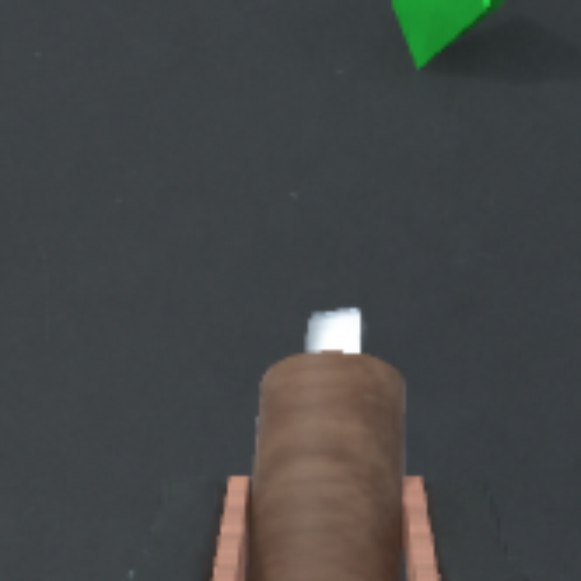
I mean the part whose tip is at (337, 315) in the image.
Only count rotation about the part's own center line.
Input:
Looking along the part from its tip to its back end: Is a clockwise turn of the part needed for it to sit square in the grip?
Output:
No
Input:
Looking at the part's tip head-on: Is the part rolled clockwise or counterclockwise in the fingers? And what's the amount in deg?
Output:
17.6° clockwise
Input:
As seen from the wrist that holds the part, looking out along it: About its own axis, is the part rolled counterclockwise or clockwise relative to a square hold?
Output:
Counterclockwise
